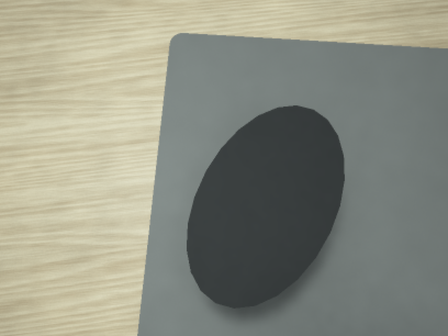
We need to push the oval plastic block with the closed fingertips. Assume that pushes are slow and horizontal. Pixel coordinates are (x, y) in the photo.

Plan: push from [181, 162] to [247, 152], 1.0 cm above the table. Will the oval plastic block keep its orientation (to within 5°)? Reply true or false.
false
